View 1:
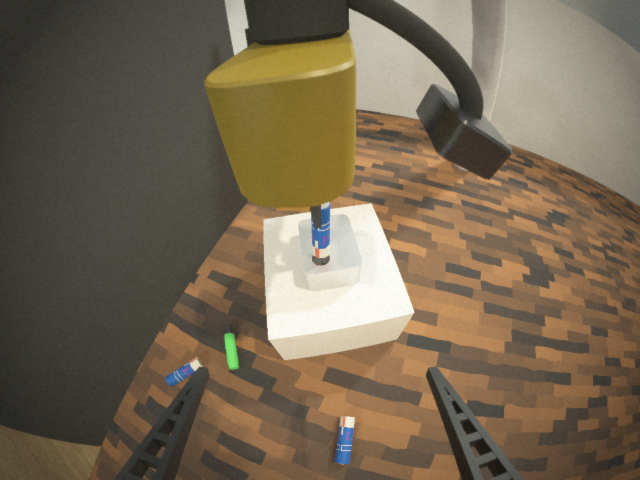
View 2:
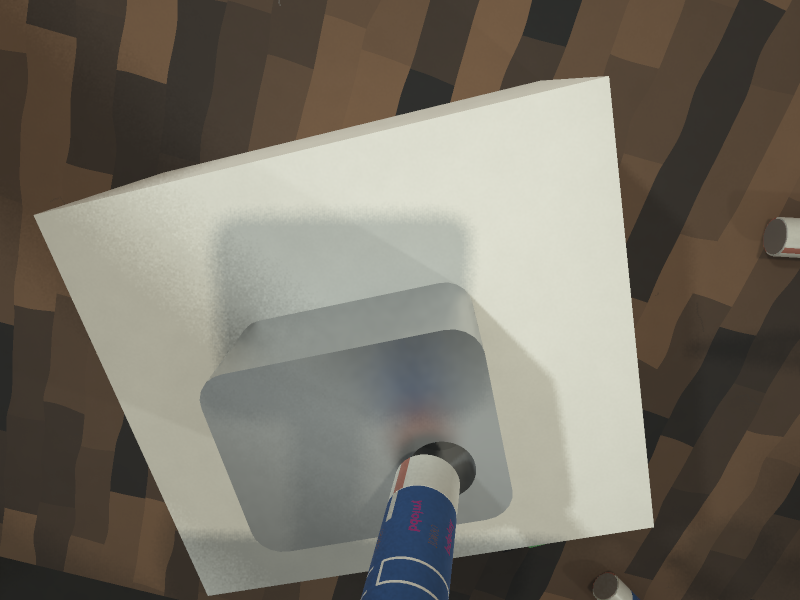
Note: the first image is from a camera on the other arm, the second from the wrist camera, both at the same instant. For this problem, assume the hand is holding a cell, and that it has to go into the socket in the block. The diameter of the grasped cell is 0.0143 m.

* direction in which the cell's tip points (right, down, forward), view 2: [0.16, -0.31, 0.94]
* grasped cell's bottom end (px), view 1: (321, 252)
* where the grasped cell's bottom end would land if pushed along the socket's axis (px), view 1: (321, 255)
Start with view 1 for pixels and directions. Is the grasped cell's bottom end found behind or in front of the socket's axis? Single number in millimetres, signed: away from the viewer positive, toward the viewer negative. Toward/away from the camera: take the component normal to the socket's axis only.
+3.2
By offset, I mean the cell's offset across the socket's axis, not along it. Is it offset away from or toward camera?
Away
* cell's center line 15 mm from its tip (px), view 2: (418, 528)
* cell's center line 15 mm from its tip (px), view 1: (320, 239)
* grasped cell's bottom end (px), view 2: (427, 481)
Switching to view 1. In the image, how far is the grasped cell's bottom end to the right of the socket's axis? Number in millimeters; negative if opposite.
+0.5
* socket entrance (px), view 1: (320, 258)
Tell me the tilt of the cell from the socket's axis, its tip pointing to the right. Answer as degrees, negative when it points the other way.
-3
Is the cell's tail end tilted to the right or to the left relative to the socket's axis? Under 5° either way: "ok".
ok
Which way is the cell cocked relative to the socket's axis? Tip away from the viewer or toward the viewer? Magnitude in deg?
toward, 7°
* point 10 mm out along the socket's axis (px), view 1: (320, 251)
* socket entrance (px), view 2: (441, 470)
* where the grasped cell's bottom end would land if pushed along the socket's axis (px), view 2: (427, 470)
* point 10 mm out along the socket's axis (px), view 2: (443, 500)
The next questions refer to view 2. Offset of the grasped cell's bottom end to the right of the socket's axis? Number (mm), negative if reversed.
-3.2
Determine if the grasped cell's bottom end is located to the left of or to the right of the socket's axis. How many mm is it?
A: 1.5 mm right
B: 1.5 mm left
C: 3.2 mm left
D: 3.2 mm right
C
